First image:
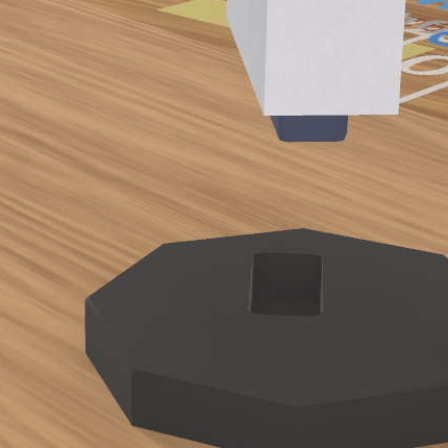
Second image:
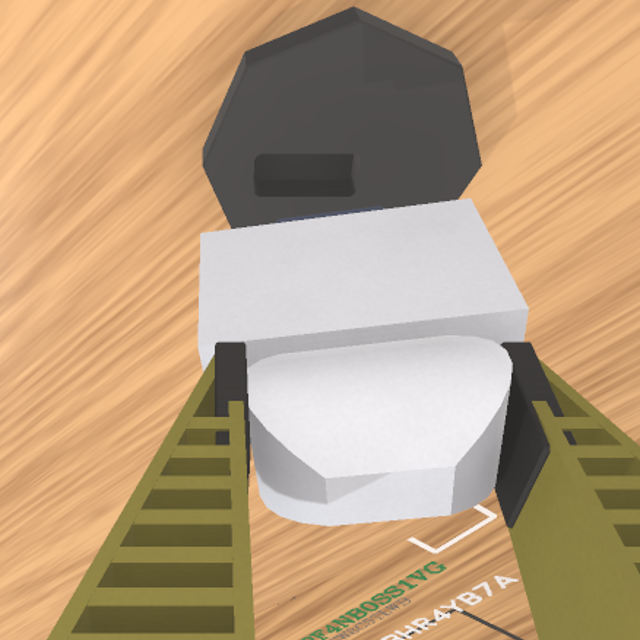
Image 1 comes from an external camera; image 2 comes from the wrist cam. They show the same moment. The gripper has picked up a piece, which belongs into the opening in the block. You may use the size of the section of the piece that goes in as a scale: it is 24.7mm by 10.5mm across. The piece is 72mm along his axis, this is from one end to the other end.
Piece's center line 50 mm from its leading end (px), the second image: (365, 390)
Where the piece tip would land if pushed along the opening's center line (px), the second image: (316, 170)
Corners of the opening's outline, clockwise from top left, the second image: (254, 153), (361, 153), (355, 197), (252, 197)

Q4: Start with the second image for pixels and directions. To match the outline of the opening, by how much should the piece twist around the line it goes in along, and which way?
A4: Clockwise, 8.5°.

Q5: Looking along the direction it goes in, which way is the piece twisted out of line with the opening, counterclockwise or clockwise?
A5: It's twisted 8.5° counterclockwise out of line.

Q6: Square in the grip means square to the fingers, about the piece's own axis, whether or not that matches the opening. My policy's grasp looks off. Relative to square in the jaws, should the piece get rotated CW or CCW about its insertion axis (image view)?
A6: CW

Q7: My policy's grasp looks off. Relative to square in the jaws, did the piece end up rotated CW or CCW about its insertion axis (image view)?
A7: CCW
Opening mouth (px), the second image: (306, 175)
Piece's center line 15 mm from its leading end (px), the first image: (306, 23)
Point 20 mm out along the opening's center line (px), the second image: (314, 217)
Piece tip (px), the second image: (330, 232)

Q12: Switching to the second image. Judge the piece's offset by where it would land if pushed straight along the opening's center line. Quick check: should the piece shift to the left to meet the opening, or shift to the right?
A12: It should shift to the left.

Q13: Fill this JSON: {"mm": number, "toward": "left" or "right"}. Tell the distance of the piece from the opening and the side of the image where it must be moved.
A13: {"mm": 3, "toward": "left"}

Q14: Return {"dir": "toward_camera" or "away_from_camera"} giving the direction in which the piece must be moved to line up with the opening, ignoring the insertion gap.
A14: {"dir": "away_from_camera"}
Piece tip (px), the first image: (302, 118)
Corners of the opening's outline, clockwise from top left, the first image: (253, 252), (322, 254), (322, 316), (246, 313)
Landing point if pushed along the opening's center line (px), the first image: (295, 289)

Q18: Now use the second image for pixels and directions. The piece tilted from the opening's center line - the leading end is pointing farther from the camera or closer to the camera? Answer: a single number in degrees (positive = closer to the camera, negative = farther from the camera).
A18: 0.0
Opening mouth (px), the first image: (286, 282)

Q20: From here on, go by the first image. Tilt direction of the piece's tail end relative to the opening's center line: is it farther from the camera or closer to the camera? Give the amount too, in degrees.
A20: 0.0°
